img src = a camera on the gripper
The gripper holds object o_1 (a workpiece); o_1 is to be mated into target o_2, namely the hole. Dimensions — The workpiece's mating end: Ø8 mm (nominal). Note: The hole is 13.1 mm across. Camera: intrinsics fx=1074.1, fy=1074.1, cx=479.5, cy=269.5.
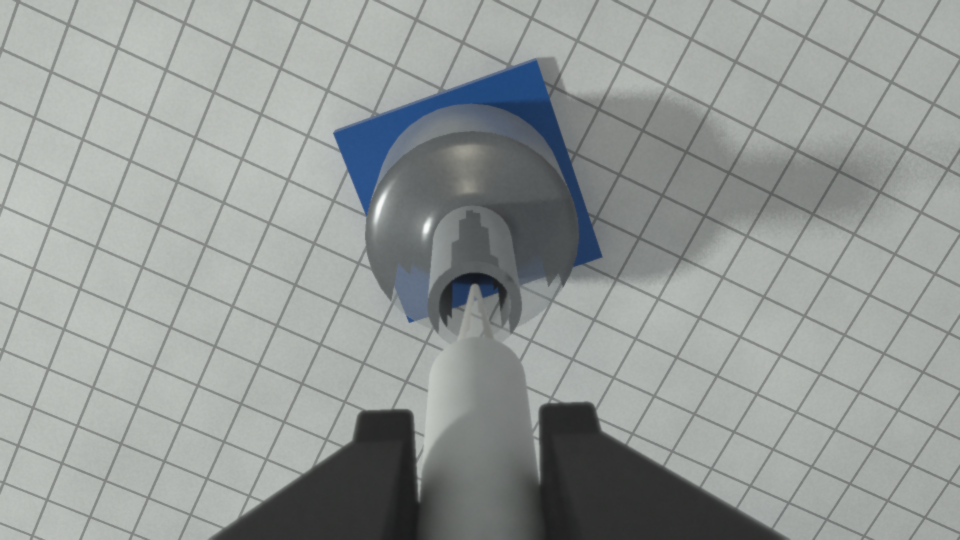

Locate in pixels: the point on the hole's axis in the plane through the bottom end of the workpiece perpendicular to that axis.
(475, 317)
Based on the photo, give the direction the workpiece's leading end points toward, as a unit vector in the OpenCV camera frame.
[-0.01, -0.30, 0.95]
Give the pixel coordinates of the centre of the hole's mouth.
(474, 306)
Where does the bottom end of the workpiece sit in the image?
(474, 288)
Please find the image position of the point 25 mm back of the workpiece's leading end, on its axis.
(476, 340)
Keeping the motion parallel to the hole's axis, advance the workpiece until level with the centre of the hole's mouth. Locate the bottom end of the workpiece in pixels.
(474, 278)
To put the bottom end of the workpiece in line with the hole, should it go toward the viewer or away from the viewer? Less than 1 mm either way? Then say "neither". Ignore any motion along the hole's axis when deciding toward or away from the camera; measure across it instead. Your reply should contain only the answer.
Away
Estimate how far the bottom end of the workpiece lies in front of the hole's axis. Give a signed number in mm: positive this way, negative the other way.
+5.4
